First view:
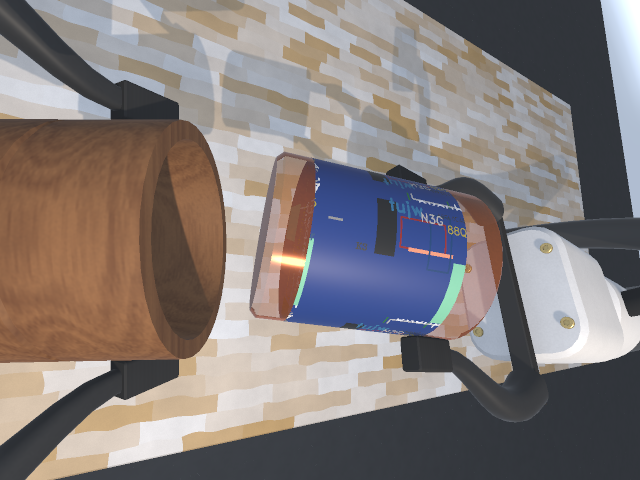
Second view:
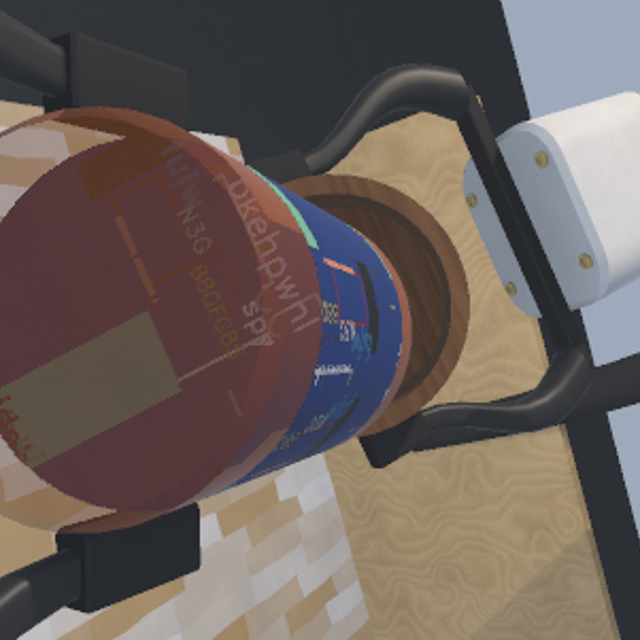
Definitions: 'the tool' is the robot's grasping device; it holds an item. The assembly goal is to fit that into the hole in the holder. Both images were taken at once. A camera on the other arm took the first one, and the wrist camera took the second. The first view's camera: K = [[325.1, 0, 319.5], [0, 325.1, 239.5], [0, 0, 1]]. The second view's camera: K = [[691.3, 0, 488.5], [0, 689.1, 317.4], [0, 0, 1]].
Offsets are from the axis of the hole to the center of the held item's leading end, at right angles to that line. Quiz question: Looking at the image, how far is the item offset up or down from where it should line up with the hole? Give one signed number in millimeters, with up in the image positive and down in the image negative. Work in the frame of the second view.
-5.4 mm
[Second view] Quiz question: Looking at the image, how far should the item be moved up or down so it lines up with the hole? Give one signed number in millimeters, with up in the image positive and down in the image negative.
+5.4 mm
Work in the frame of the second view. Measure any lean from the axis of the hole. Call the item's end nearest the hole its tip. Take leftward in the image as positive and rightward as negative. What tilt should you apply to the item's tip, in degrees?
14.1°
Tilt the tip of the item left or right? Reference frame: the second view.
Left
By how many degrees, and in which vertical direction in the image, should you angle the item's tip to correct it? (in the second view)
4.9° up
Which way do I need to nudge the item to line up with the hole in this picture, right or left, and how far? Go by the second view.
Right, 7.5 mm
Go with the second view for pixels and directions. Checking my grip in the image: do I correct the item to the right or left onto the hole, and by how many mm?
Right, 7.5 mm
